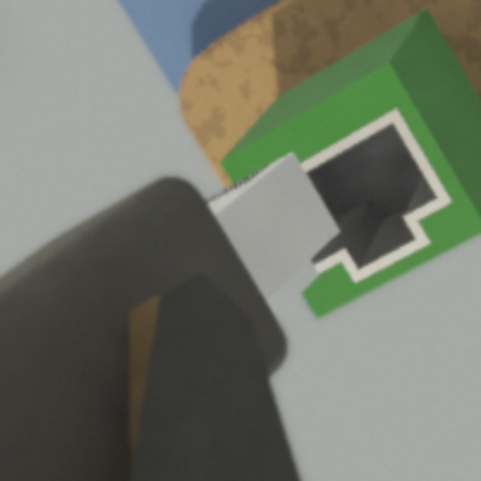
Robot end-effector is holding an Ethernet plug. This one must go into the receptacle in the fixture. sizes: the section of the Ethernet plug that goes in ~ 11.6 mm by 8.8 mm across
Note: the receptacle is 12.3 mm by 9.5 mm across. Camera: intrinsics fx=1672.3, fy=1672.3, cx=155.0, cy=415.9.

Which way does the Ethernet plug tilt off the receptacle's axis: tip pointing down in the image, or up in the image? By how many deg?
up, 4°
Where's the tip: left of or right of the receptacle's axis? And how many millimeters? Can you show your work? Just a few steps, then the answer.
Tip at (256, 223), receptacle at (351, 195)
Gap along the axis ≈ 18.1 mm
Pushed straight in, it lands at (302, 159)
Its miss has a component of 50.5 px left
Scale that way ≈ 11.9 px/mm
Offset = 50.5 / 11.9 = 4.2 mm
Answer: left, 4.2 mm
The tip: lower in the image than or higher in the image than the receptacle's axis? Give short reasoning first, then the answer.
Tip at (256, 223), receptacle at (351, 195)
Gap along the axis ≈ 18.1 mm
Pushed straight in, it lands at (302, 159)
Its miss has a component of 32.8 px up in the image
Scale that way ≈ 11.66 px/mm
Offset = 32.8 / 11.66 = 2.8 mm
Answer: higher
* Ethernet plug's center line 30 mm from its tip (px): (55, 396)
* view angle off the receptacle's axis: 19°
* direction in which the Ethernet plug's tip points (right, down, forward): [0.45, -0.44, 0.78]
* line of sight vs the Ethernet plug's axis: 32°
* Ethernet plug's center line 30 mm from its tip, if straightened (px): (145, 374)
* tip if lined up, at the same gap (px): (311, 264)
